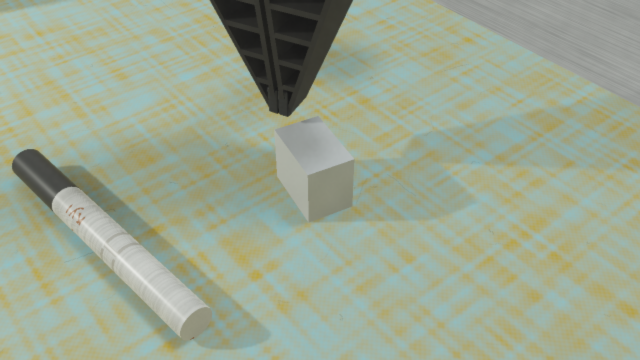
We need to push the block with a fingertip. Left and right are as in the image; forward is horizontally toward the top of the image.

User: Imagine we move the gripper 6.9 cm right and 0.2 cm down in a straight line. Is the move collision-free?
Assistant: Yes
